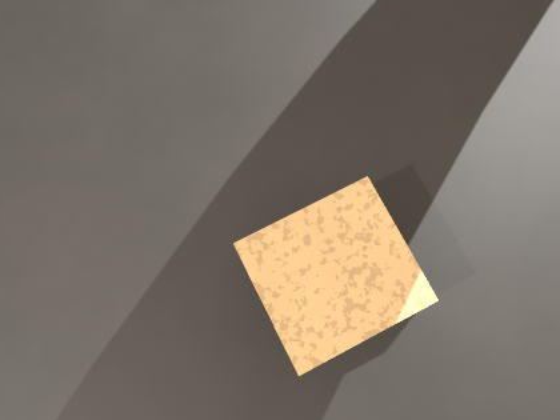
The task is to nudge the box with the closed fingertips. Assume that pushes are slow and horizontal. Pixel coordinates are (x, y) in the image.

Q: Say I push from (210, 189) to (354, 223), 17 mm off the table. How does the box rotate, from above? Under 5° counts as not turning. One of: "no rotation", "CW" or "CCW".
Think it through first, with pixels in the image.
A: In the image, it goes mostly right.
The center of mass is at (333, 275).
The push's line passes above the center of mass.
Pushing right, above the center of mass, turns it clockwise.
Answer: CW
